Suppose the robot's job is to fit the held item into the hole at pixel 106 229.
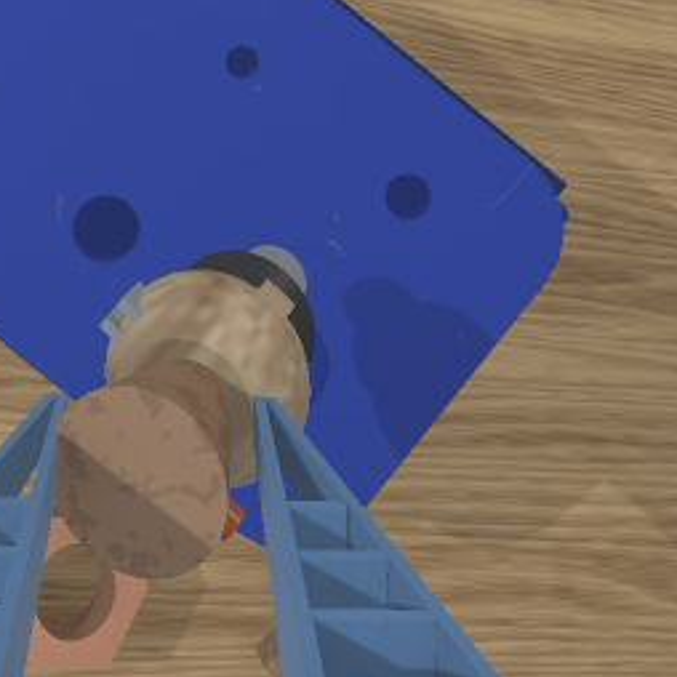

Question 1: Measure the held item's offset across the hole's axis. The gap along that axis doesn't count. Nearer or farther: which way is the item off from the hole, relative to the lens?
Farther
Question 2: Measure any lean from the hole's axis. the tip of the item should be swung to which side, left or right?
left
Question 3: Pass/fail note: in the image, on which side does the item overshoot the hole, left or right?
Right
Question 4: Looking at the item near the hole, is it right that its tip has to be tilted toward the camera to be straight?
No
